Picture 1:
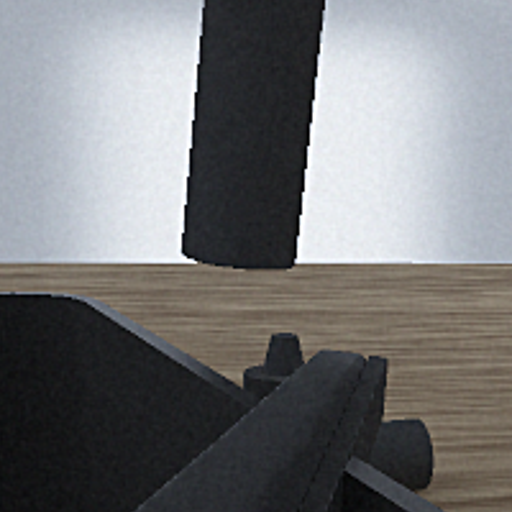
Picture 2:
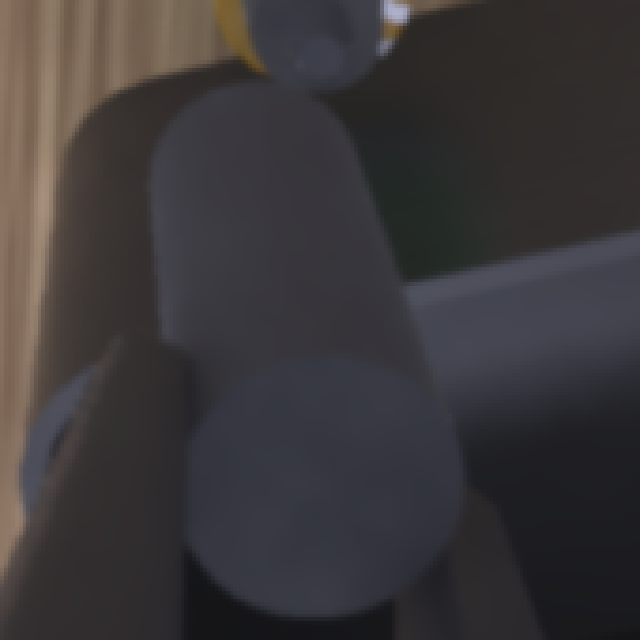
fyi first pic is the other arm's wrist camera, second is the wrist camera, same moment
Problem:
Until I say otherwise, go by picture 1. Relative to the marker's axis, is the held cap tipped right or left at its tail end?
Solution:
Right
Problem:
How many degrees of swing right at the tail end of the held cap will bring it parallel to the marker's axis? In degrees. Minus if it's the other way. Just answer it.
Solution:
-6
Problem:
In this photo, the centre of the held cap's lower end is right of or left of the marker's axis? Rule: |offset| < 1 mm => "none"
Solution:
Left
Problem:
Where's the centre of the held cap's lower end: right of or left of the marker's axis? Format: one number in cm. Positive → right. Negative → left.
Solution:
-0.74
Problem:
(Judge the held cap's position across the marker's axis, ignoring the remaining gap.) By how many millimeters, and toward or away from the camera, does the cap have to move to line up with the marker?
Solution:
5.7 mm toward the camera.
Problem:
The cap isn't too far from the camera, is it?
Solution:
Yes, it is.
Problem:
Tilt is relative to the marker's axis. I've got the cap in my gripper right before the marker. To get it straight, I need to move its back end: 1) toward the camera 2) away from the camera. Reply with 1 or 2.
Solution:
2
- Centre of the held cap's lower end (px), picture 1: (238, 259)
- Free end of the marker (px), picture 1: (284, 335)
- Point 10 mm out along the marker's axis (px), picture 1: (284, 274)
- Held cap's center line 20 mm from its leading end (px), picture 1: (251, 137)
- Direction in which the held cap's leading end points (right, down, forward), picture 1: [-0.14, 0.97, 0.18]
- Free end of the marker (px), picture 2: (321, 57)
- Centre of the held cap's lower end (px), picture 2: (253, 179)
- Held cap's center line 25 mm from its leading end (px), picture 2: (280, 301)
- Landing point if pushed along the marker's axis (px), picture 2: (250, 121)
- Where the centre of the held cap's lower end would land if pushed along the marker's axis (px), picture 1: (238, 329)
